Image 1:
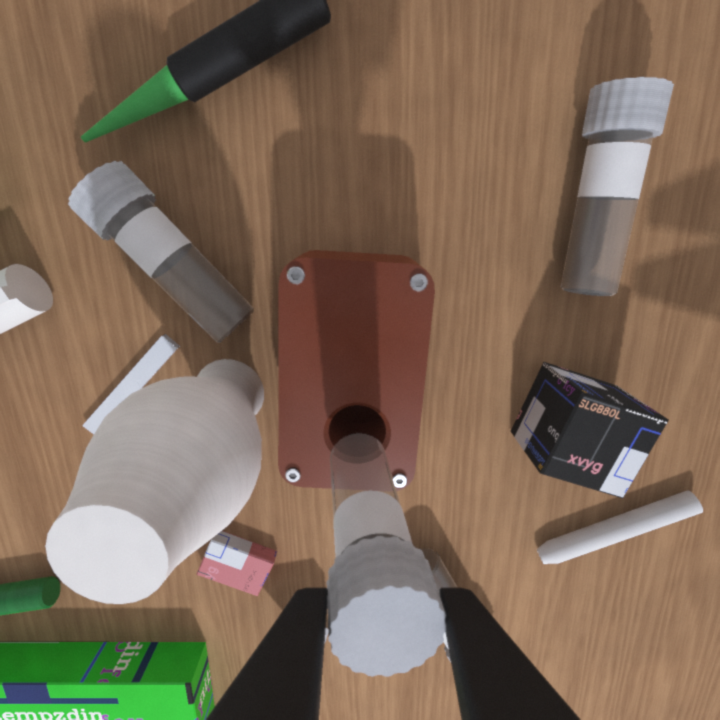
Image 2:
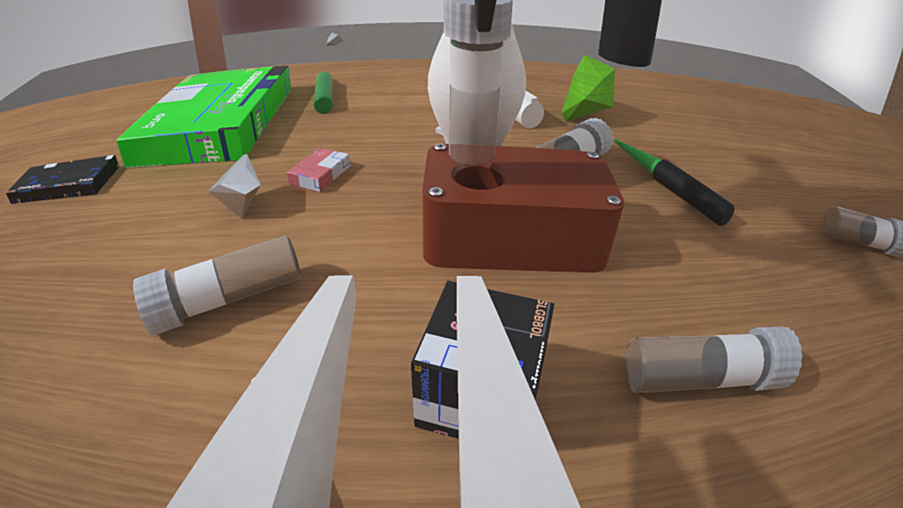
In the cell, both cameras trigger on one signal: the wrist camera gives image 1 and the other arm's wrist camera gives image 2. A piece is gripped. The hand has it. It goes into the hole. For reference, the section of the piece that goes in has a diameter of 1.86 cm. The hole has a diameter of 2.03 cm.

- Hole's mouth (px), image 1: [357, 433]
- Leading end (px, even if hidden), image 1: [357, 457]
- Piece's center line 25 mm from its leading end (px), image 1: [365, 504]
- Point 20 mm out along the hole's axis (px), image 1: [356, 463]
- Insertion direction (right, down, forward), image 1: [0.00, -0.31, 0.95]
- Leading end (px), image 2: [471, 154]
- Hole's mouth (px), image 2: [479, 174]
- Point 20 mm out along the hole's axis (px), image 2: [482, 131]
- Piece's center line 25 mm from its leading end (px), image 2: [474, 99]
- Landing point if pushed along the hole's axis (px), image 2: [470, 174]
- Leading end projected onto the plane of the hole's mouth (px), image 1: [357, 443]
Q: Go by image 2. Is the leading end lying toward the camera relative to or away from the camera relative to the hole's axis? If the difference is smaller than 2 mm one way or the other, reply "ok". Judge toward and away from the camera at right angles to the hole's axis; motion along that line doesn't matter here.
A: ok
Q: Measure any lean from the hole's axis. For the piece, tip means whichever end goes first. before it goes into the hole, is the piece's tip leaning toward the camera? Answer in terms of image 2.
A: no
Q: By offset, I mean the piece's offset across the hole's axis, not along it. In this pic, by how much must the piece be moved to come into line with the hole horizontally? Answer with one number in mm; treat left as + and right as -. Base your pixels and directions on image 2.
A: -4 mm
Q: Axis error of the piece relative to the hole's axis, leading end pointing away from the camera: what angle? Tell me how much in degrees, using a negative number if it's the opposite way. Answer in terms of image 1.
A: -1
